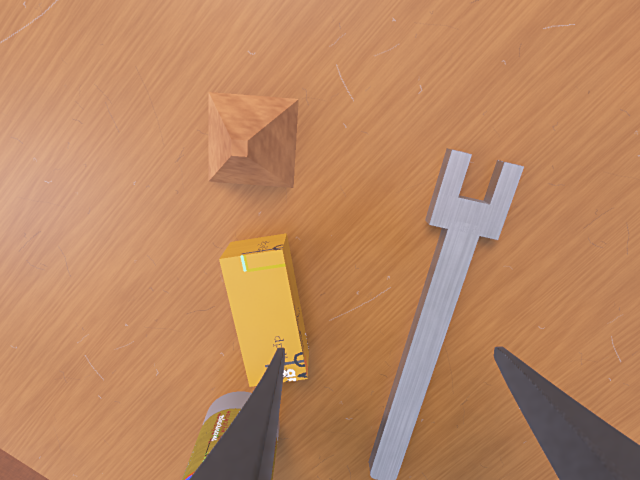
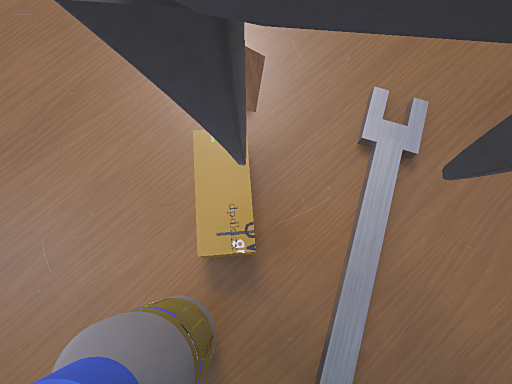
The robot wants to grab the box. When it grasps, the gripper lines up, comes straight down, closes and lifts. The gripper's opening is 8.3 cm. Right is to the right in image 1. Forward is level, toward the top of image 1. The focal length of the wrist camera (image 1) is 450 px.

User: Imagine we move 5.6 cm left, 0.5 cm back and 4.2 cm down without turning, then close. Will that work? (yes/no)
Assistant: yes

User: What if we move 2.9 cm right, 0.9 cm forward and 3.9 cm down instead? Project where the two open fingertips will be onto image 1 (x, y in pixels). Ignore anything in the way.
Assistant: [351, 291] and [527, 290]

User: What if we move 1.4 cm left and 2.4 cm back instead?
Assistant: [251, 402] and [452, 402]

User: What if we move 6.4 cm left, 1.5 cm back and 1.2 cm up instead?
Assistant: [117, 403] and [334, 402]

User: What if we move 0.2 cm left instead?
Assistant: [281, 352] and [489, 351]
